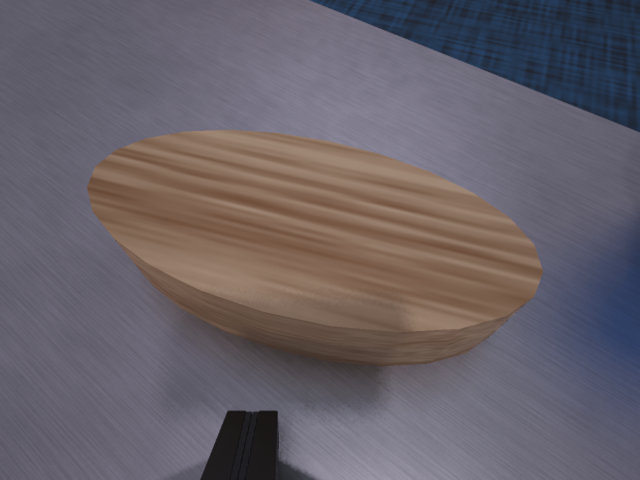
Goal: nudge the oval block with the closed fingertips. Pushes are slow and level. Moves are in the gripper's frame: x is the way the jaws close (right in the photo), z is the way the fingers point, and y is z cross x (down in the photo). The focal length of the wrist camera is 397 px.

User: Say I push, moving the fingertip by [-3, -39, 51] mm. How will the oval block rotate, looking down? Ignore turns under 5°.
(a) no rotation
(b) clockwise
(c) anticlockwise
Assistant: b

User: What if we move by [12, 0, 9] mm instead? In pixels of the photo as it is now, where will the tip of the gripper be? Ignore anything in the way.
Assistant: [293, 404]

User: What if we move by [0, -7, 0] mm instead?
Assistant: [252, 407]

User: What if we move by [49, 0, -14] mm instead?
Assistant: [423, 466]
